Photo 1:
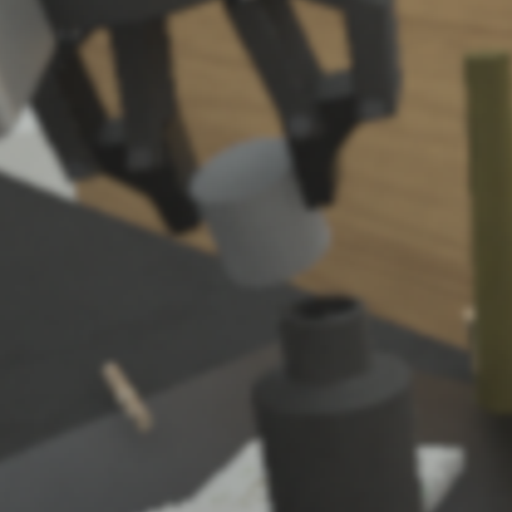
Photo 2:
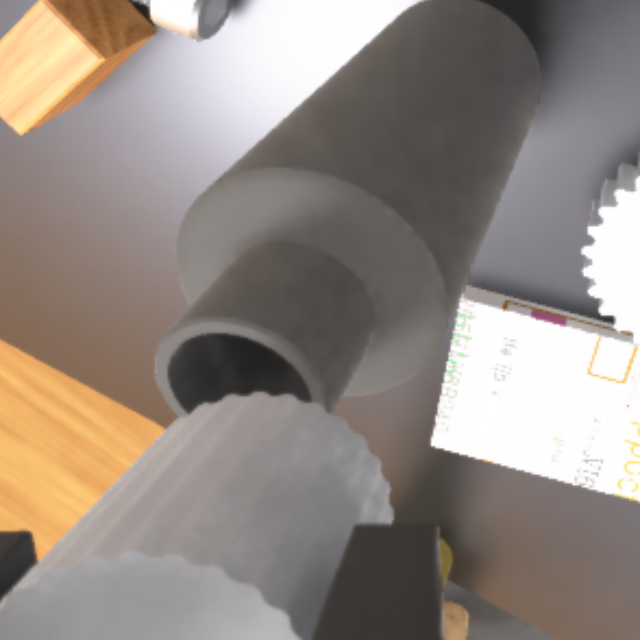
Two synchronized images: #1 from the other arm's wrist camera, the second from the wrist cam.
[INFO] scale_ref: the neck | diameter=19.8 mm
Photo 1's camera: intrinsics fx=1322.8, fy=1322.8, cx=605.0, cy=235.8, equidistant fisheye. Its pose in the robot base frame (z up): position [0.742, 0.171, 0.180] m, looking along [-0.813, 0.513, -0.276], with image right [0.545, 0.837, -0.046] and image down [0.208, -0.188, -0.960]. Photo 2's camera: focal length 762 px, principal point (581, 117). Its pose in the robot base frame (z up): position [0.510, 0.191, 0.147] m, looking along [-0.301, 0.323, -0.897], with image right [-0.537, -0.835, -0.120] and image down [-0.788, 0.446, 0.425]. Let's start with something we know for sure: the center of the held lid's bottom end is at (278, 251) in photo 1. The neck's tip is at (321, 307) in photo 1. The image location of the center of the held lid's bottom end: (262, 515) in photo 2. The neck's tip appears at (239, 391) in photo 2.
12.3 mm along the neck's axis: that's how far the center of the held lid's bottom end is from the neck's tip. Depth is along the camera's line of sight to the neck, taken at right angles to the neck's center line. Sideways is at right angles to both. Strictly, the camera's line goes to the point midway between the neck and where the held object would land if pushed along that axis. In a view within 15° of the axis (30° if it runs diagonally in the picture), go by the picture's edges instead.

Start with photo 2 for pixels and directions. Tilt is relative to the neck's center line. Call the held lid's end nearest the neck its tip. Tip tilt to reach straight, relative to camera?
22° toward the camera.
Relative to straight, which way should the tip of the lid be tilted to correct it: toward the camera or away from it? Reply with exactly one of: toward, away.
toward
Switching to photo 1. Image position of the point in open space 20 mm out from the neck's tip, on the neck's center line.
(311, 218)
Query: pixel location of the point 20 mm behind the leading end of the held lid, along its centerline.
(246, 176)
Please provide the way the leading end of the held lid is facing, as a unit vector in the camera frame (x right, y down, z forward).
[0.21, 0.79, 0.57]
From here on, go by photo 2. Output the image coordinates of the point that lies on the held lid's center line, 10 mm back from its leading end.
(217, 592)
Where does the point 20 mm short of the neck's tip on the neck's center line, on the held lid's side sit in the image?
(116, 568)
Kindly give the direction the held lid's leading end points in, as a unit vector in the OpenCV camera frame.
[-0.05, -0.10, 0.99]
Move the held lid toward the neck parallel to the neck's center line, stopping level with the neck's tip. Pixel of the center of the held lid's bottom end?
(319, 413)
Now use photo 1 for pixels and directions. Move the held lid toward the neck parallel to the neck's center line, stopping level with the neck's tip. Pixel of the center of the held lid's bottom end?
(285, 305)
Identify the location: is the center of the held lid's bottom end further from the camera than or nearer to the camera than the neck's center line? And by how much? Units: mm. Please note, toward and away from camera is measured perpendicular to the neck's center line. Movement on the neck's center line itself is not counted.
further, 4.1 mm
